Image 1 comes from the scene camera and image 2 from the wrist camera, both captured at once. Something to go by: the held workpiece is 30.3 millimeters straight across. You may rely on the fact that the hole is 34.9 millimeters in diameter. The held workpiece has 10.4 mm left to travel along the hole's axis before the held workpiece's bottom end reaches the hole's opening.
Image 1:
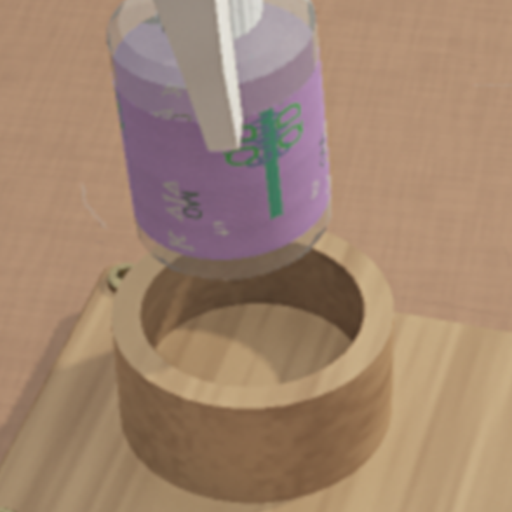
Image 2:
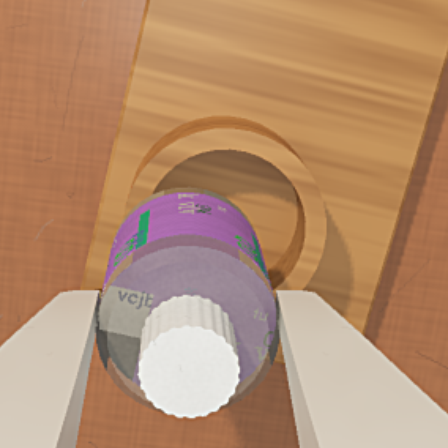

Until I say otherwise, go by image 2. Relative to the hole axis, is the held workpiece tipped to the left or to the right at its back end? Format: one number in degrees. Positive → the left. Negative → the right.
0
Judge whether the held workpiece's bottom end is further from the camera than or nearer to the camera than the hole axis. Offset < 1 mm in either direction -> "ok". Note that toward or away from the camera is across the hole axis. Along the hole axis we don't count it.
Further
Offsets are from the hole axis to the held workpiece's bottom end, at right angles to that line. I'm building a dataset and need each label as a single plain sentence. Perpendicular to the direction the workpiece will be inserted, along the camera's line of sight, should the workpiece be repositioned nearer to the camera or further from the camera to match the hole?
It should be repositioned nearer to the camera.
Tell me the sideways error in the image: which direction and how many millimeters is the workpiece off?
Left, 8.5 mm
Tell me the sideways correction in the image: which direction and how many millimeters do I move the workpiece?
Right, 8.5 mm
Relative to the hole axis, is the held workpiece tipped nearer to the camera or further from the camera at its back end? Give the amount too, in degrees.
Further, 3 deg
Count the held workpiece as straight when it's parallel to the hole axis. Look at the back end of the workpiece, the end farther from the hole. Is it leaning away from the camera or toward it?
Away
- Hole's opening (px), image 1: (252, 309)
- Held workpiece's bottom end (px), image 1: (234, 223)
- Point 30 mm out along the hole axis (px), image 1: (246, 157)
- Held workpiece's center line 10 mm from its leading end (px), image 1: (228, 173)
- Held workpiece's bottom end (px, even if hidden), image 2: (185, 256)
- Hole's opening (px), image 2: (224, 229)
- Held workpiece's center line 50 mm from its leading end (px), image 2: (188, 367)
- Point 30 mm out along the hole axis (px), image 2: (231, 270)
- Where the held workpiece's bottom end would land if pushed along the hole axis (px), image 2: (185, 242)
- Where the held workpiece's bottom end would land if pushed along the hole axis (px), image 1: (236, 274)
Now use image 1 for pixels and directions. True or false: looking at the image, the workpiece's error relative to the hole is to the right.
False
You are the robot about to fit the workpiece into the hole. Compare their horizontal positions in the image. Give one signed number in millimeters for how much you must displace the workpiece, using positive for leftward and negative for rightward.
-2.2 mm
